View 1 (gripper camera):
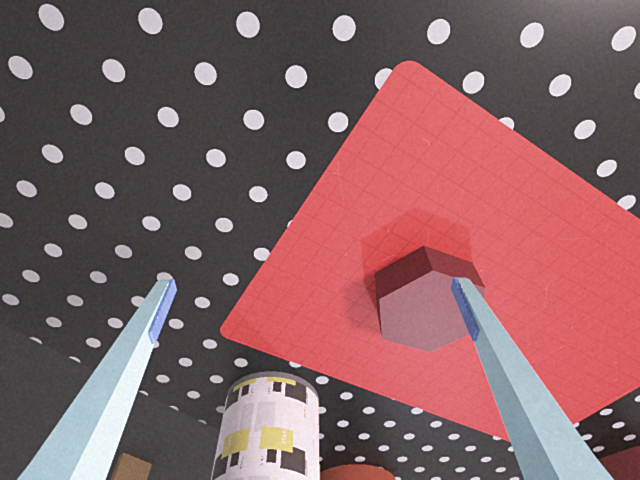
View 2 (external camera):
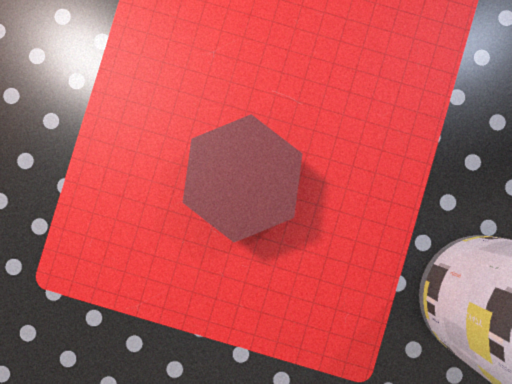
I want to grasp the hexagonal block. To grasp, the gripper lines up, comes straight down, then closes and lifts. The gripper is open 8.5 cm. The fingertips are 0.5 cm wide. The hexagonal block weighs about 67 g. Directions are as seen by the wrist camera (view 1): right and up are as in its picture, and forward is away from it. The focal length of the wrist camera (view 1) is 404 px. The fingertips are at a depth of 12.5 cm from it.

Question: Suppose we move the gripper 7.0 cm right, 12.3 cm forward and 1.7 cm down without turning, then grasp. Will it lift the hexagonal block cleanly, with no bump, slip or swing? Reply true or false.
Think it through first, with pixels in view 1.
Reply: Open fingertips: (361, 289) and (500, 288)
Their height above the table: 1.0 cm
Way in: clear.
The fingers overlap it by 1.3 cm from their tips.
Width at the pads: 6.1 cm
Once gripped, the pads press on it about 5° from head-on.
Weight: about 67 g
Center of mass: (426, 301), 0.9 cm horizontally from the middle of where it's gripped
The pads can hold that.
Answer: true

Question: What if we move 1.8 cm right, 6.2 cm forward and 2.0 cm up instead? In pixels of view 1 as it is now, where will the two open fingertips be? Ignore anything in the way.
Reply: (262, 226) and (446, 225)
